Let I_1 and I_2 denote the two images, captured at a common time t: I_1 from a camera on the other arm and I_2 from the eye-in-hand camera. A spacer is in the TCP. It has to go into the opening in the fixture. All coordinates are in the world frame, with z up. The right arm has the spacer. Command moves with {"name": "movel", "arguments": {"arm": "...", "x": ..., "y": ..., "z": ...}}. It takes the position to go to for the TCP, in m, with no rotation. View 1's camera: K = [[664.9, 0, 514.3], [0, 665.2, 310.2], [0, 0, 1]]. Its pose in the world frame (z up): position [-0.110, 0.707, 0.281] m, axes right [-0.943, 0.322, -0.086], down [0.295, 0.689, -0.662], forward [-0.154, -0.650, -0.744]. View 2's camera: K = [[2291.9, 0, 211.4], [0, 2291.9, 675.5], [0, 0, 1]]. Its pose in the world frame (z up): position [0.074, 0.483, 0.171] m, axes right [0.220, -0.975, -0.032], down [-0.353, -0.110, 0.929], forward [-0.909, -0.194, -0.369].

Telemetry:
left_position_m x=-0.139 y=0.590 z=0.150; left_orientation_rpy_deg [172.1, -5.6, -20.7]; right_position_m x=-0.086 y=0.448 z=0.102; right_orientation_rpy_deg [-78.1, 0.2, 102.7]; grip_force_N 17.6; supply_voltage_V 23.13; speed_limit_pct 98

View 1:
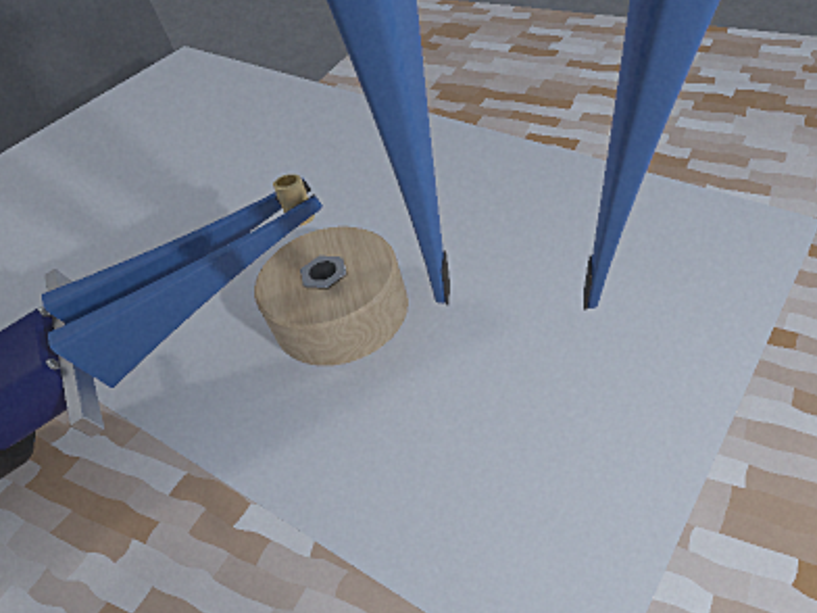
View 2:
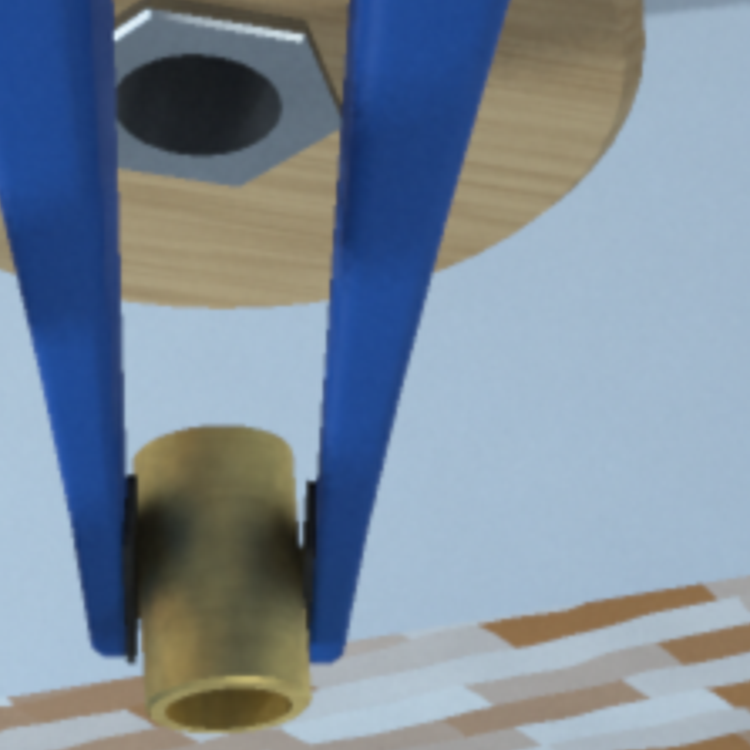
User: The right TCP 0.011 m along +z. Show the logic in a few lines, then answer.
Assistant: Now at x=-0.086 y=0.448 z=0.102
Move by x=0.000 y=0.000 z=0.011
x: -0.086 + 0.000 = -0.086
y: 0.448 + 0.000 = 0.448
z: 0.102 + 0.011 = 0.113
=> {"name": "movel", "arguments": {"arm": "right", "x": -0.086, "y": 0.448, "z": 0.113}}
